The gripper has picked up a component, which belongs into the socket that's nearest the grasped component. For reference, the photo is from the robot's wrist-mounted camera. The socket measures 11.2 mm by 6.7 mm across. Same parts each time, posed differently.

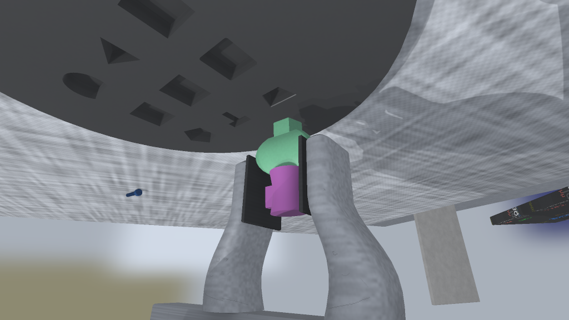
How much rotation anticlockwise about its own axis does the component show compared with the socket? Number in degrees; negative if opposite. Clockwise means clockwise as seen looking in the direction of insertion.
-6
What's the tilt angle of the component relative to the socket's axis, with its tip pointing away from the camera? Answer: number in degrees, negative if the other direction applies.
-2
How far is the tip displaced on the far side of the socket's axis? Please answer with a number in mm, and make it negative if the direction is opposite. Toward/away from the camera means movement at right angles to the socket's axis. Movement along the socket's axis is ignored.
3
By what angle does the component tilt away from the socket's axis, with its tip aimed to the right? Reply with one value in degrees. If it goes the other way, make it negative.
-2
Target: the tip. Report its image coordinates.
(285, 123)

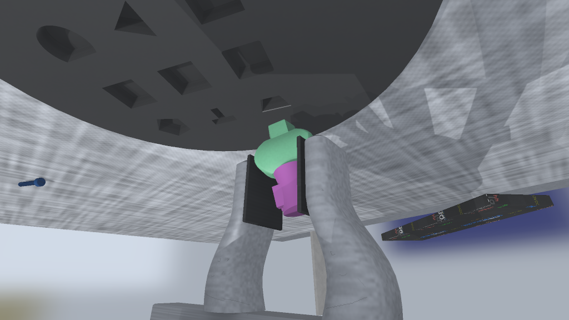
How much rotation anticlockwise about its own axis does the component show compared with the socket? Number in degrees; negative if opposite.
1
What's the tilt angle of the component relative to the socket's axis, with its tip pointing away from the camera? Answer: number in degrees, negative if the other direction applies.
4
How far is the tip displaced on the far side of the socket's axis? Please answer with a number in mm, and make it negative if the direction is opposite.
-1
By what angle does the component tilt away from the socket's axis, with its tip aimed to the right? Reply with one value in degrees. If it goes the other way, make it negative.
-12
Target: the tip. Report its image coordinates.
(278, 126)

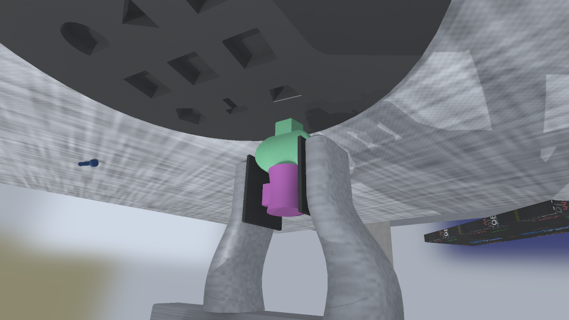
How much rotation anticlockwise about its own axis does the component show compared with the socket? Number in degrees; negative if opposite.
2
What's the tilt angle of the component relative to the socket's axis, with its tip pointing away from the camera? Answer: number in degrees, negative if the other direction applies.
2
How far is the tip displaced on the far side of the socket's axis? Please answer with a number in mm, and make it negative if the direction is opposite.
2
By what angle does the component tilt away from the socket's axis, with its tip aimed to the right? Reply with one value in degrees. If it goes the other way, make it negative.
-4
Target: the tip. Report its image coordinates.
(287, 123)
